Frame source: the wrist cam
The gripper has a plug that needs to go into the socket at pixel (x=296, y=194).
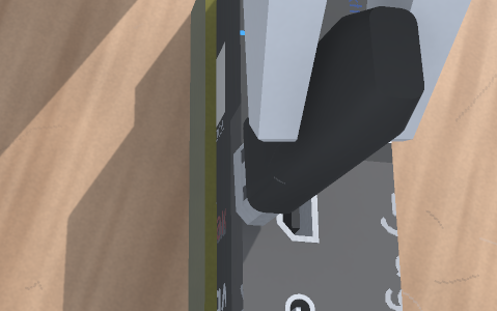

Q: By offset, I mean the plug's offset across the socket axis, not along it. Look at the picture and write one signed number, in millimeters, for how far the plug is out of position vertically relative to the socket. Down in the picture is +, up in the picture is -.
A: -1.2 mm
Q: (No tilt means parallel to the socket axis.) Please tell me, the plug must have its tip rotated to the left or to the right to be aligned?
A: To the right.
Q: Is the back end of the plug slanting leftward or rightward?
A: It slants rightward.
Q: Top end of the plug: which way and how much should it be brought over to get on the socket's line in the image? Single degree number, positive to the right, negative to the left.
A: -6°
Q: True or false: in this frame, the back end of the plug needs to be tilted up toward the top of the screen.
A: True
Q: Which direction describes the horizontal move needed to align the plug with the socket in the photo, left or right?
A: Right
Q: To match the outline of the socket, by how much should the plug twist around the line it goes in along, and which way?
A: Clockwise, 3°.
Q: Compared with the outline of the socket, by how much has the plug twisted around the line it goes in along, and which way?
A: Anticlockwise, 3°.
